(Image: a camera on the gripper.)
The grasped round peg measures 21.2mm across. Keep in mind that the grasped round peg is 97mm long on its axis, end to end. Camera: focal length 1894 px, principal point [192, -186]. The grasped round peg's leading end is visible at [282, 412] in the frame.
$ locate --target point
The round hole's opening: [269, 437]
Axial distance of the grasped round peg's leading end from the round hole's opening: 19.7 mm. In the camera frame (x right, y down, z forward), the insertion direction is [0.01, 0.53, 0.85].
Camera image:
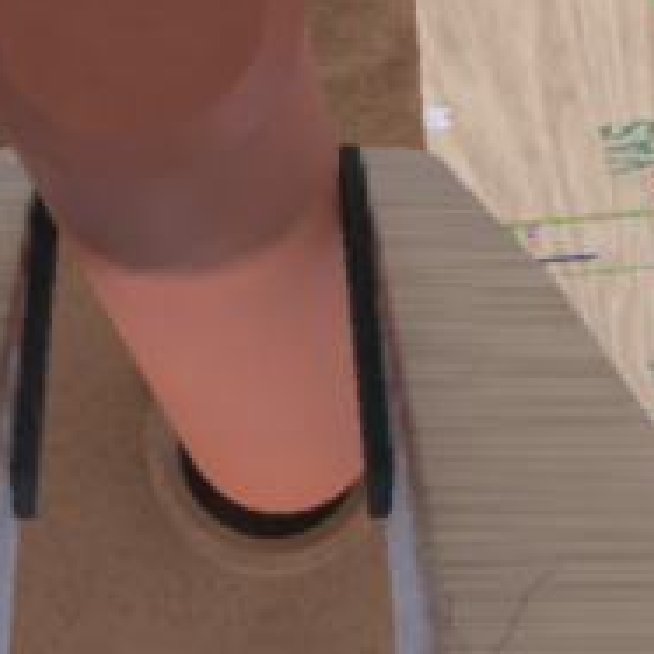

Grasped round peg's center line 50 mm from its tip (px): [224, 256]
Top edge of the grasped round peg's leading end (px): [280, 331]
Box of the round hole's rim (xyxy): [177, 345, 362, 534]
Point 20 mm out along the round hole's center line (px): [275, 389]
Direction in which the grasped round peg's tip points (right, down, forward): [0.14, 0.52, 0.84]
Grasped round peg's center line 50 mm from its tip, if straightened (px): [304, 252]
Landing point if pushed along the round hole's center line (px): [276, 457]
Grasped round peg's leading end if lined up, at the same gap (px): [275, 390]
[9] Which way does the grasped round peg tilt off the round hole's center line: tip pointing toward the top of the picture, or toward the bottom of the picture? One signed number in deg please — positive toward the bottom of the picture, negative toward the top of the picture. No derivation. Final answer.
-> -0.2
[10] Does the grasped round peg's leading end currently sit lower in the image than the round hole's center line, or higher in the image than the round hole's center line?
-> Lower
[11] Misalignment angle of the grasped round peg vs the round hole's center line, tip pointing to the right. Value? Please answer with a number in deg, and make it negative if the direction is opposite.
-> 7.6
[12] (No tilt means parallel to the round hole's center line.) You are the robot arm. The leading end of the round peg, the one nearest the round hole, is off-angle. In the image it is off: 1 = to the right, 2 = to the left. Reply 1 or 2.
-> 1
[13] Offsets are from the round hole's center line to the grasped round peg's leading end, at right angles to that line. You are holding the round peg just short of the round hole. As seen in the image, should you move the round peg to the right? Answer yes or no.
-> No
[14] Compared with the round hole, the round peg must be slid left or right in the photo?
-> Left
